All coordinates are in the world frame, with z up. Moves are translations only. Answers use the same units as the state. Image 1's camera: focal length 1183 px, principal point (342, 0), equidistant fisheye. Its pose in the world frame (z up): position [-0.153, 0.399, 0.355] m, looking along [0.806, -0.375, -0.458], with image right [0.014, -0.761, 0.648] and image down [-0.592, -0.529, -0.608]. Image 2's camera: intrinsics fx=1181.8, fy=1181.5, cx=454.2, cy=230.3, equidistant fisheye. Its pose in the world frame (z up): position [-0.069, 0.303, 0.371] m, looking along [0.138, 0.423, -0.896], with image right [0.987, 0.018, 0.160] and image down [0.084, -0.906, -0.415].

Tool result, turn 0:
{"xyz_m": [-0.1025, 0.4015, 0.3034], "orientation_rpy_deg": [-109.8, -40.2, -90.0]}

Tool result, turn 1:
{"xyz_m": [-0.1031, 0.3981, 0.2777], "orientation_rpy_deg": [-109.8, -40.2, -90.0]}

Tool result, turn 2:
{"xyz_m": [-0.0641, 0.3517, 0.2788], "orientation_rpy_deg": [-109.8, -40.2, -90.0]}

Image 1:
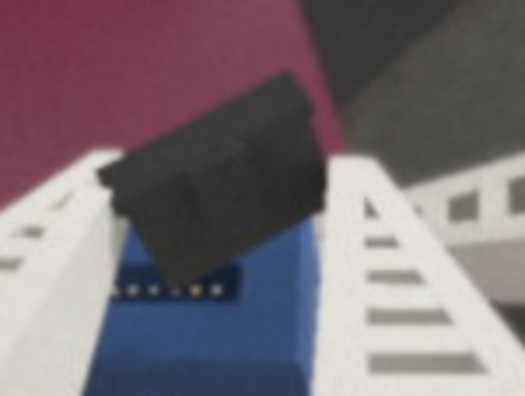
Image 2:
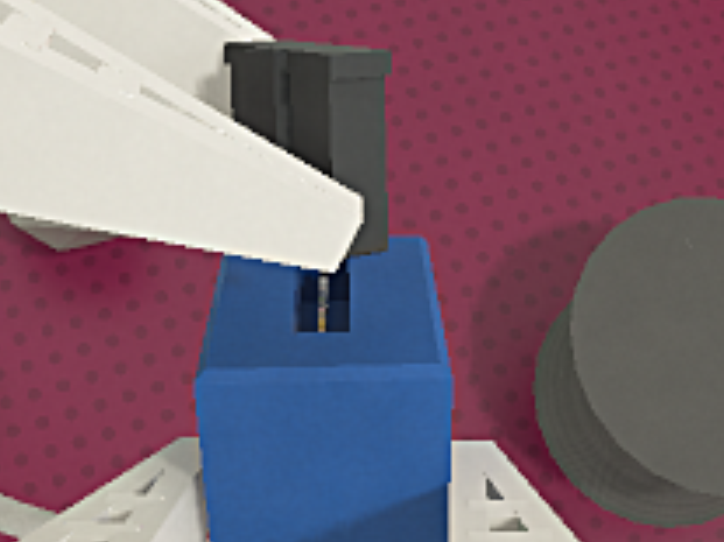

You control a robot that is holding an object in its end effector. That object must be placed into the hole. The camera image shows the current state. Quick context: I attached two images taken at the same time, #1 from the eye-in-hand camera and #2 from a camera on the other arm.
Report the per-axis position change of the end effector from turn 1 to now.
[0.0390, -0.0464, 0.0011]
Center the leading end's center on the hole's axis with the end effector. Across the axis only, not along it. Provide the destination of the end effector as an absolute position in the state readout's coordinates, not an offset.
[-0.0632, 0.3610, 0.2701]
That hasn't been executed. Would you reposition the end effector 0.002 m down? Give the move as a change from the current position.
[0.0000, 0.0000, -0.0020]
